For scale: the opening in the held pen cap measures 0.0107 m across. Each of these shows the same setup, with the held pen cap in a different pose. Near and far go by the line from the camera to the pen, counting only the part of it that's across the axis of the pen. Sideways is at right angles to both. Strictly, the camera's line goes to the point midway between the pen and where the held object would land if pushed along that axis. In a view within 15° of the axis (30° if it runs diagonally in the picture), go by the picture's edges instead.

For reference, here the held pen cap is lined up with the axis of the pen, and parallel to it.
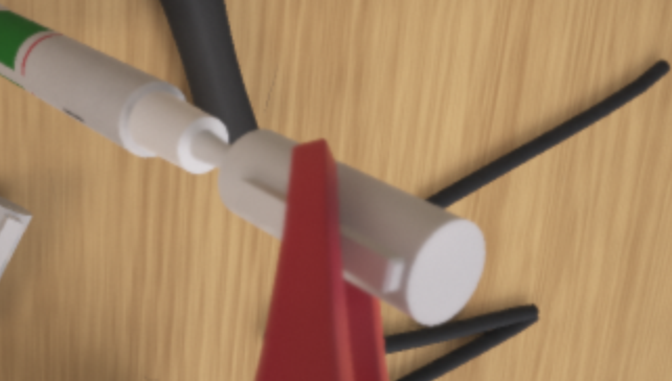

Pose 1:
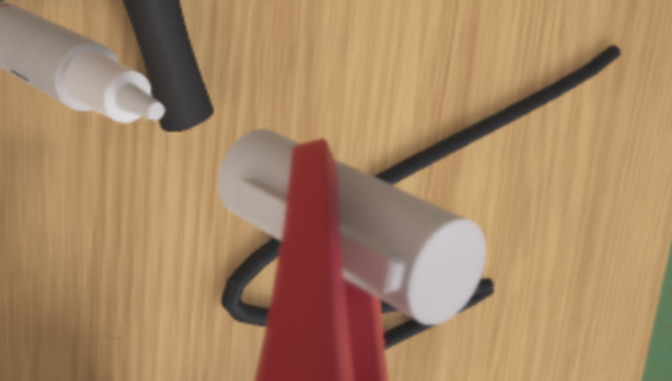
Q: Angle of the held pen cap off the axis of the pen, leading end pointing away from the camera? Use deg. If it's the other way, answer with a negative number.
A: 0

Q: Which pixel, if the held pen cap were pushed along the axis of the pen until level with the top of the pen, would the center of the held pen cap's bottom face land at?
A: [149, 117]

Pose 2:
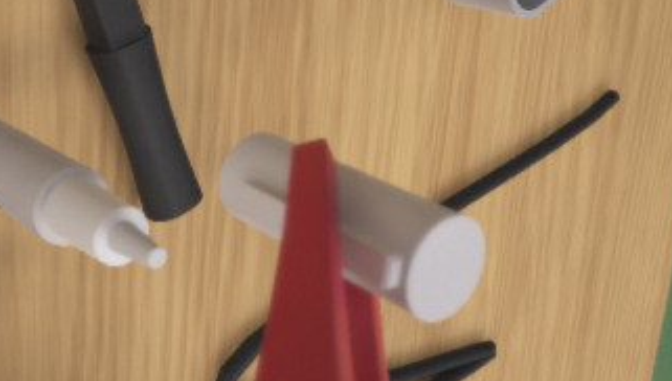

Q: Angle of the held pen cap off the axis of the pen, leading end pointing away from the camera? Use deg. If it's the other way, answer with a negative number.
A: 3

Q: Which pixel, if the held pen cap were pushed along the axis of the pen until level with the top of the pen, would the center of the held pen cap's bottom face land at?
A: [241, 169]
